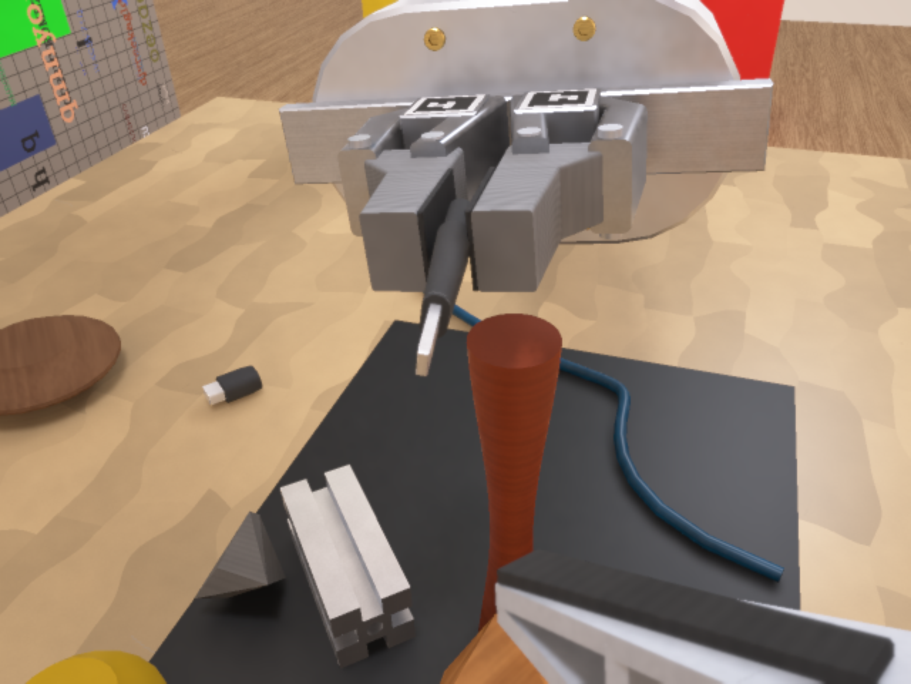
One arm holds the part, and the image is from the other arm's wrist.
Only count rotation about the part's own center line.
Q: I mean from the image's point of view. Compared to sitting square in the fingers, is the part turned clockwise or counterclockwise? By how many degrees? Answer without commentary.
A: 13° clockwise
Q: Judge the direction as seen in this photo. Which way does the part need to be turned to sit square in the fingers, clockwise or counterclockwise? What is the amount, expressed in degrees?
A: 13° counterclockwise
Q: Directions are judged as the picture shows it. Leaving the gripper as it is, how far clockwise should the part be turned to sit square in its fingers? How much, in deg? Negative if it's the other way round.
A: -13
